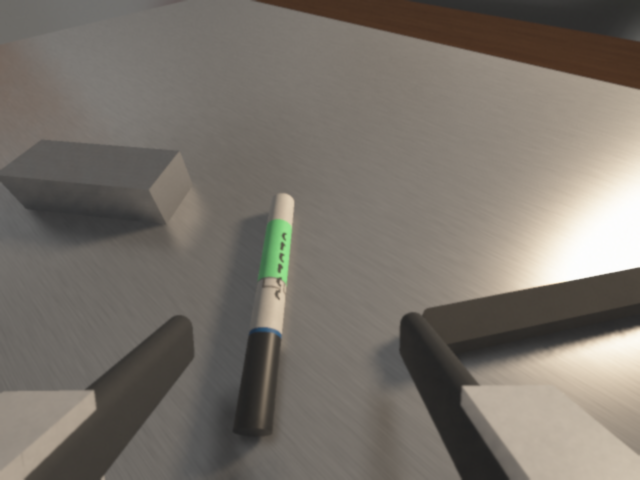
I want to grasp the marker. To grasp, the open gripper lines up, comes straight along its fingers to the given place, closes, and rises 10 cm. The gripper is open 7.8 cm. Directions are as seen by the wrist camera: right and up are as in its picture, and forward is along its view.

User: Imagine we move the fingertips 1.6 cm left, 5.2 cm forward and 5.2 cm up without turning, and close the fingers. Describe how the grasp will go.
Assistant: The fingers miss it, and close on air.

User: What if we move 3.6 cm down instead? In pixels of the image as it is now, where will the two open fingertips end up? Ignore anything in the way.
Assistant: (195, 430) and (398, 427)

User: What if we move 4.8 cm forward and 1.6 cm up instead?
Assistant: (230, 281) and (376, 279)

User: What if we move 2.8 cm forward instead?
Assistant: (218, 320) and (384, 318)

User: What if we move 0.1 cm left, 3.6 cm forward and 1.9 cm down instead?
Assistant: (221, 354) and (378, 352)
